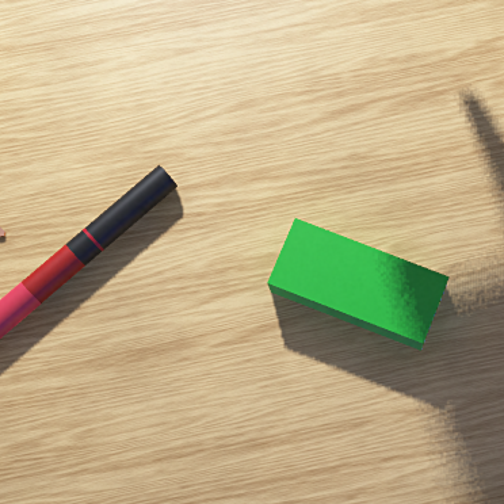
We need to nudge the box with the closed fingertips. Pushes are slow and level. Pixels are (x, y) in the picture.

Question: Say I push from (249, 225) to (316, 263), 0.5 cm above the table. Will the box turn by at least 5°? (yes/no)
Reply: no
